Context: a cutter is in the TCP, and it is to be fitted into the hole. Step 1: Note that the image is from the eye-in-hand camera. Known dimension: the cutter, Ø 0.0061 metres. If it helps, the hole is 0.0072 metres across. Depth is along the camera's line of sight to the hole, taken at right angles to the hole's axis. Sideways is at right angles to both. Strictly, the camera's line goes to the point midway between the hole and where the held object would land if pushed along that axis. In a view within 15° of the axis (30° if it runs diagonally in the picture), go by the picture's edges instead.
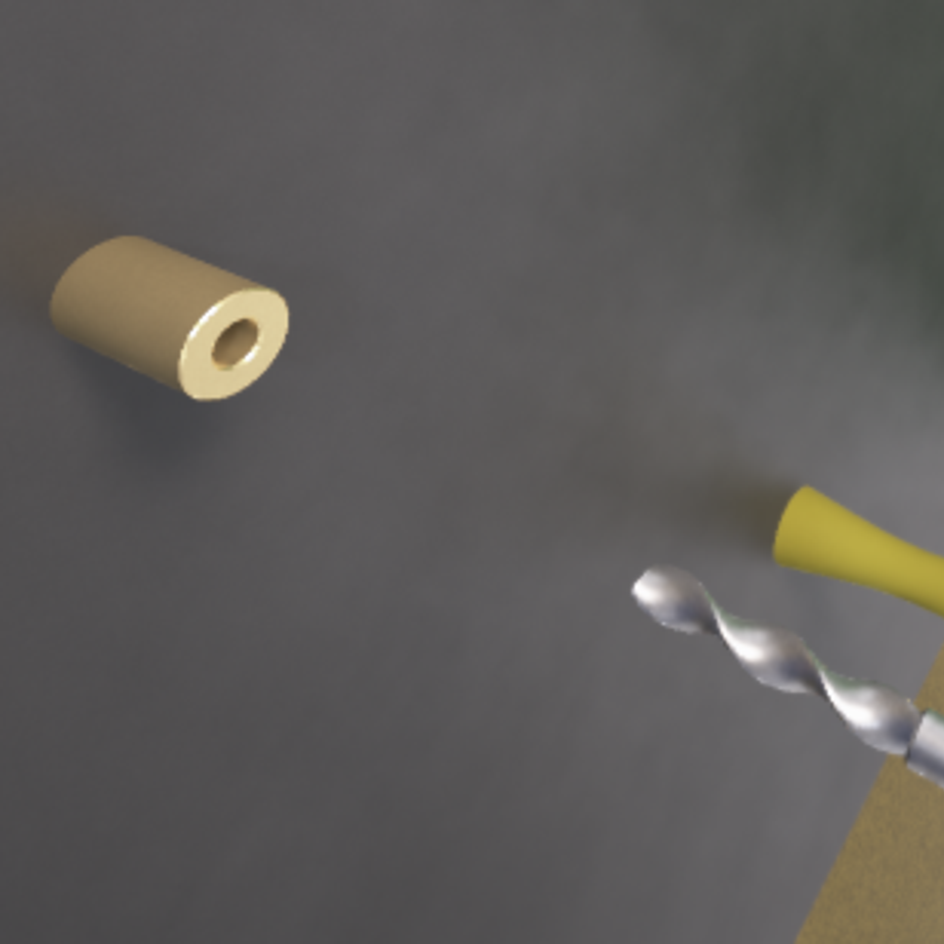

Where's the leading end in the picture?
(644, 580)
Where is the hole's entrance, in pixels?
(237, 343)
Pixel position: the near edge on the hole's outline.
(221, 336)
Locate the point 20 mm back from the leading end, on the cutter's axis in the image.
(775, 655)
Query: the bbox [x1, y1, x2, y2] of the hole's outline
[214, 319, 260, 368]
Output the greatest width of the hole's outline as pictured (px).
58
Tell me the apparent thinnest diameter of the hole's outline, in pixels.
34
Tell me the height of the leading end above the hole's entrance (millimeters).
82.3
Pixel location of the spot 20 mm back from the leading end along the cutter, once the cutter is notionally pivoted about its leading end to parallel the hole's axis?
(772, 639)
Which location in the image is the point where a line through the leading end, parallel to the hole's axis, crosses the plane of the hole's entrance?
(232, 389)
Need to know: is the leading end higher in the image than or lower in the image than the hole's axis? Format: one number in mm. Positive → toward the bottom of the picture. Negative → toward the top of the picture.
5.6
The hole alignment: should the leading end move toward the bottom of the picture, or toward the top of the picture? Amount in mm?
5.6 mm up
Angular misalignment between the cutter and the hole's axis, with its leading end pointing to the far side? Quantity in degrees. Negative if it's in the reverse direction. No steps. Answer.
-11
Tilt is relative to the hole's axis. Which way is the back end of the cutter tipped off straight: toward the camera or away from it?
The back end is tipped away from the camera.
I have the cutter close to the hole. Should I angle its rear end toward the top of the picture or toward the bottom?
Top
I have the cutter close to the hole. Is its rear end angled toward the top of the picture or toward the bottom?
Bottom
